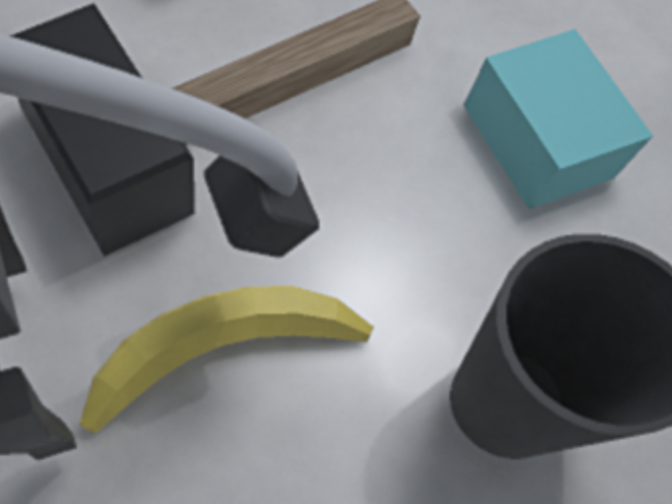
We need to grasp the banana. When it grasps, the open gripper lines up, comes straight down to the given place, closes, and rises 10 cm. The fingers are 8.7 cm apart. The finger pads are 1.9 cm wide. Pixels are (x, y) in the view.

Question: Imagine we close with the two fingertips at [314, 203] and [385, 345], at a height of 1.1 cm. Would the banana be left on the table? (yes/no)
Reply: yes
